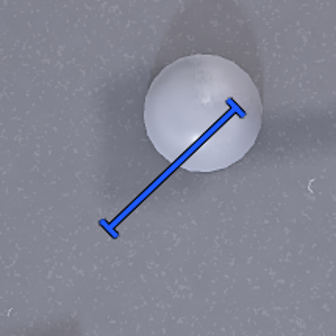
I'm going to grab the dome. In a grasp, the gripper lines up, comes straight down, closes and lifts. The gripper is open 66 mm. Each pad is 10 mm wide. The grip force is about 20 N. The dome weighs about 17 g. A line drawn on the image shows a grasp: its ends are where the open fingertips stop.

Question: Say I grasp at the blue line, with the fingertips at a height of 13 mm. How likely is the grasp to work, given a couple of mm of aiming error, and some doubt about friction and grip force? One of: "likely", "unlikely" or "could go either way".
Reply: unlikely
